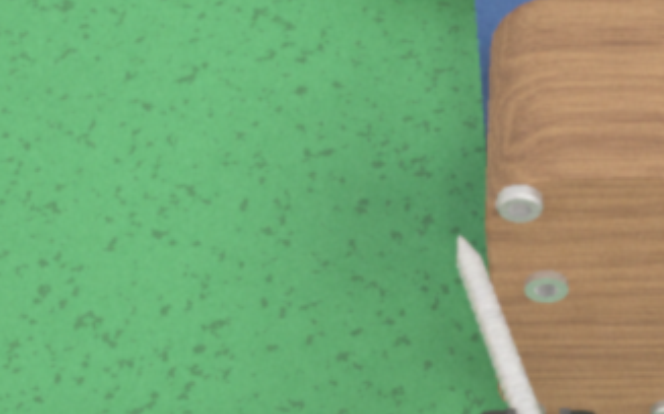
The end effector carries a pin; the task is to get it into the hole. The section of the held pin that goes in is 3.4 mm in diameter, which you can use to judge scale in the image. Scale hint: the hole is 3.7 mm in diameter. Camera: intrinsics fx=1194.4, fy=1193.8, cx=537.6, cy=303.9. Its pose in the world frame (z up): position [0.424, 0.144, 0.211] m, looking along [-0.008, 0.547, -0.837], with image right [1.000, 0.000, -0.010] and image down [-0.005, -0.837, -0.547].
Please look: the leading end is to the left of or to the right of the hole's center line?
Left
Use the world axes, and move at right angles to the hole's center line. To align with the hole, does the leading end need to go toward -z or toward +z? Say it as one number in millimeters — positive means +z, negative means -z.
-28
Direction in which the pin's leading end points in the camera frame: [-0.29, -0.68, 0.67]
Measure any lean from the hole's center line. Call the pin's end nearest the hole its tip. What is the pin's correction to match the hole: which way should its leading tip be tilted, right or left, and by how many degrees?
Right, 16 degrees
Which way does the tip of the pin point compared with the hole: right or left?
Left
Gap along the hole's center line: 10 mm
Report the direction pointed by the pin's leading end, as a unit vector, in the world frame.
[-0.29, 0.94, -0.18]
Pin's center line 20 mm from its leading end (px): (497, 338)
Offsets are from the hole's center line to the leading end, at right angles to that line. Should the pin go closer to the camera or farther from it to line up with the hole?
Farther
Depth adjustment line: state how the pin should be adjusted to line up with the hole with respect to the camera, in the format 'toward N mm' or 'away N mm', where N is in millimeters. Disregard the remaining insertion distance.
away 27 mm
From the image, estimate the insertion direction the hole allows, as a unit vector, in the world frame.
[0.00, 1.00, 0.00]
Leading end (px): (459, 237)
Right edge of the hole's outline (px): (557, 290)
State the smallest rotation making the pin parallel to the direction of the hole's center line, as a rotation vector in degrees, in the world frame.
[11, 0, -17]
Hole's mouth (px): (546, 290)
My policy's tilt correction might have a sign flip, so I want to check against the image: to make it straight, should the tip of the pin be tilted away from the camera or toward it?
The tip should be tilted toward the camera.
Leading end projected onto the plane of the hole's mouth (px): (462, 182)
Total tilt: 20°
